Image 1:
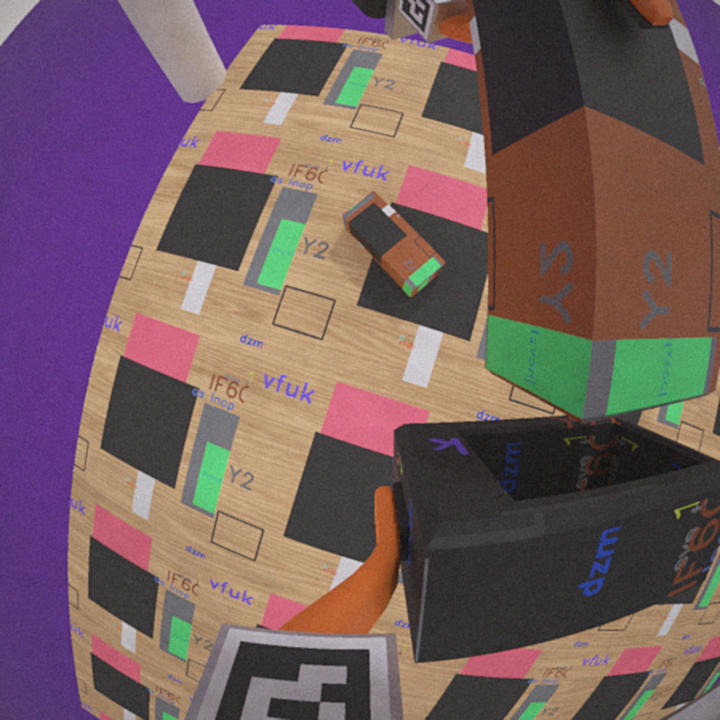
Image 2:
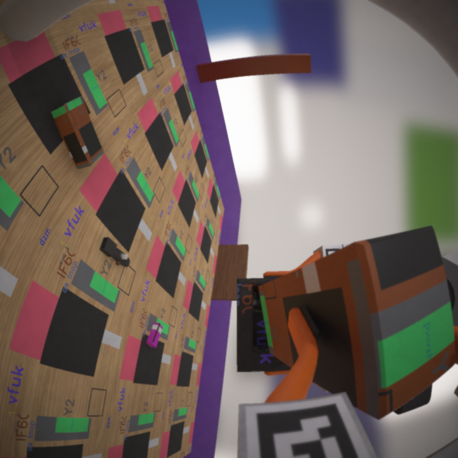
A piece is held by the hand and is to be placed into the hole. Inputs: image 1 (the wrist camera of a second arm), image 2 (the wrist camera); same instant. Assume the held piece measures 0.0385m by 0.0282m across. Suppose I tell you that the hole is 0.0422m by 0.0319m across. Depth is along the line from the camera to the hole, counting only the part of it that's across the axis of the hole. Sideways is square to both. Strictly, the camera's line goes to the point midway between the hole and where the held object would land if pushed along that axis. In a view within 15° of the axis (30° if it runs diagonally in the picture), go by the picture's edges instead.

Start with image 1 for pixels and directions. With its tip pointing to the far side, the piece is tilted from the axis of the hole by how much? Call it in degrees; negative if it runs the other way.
5
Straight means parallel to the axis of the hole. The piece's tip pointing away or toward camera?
away
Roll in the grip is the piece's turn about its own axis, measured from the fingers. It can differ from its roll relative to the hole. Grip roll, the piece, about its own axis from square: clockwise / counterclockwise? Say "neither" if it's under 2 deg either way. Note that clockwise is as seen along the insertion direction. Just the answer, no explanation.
counterclockwise
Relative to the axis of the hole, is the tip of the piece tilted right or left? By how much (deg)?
4 deg left
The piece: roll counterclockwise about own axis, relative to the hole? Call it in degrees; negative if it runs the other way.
9
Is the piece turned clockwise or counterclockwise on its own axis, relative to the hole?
counterclockwise
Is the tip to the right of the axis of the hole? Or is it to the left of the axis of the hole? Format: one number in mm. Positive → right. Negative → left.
3.4
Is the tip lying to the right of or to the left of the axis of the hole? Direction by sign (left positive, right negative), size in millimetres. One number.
-3.4
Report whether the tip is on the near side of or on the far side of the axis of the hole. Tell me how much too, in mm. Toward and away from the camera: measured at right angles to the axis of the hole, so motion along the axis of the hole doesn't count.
0.9 mm to the near side
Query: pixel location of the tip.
(606, 385)
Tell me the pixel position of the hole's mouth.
(581, 447)
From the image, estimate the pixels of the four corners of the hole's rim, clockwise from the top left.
(460, 430), (615, 418), (706, 459), (516, 497)
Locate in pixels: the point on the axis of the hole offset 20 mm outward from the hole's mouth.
(590, 343)
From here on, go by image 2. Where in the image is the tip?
(287, 314)
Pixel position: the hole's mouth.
(278, 317)
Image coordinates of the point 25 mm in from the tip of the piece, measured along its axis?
(304, 315)
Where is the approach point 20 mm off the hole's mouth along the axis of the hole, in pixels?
(285, 319)
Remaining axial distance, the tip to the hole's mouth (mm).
12.5 mm
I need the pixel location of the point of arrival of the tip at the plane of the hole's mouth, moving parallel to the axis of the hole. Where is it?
(282, 314)
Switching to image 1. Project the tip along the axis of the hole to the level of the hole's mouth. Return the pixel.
(598, 450)
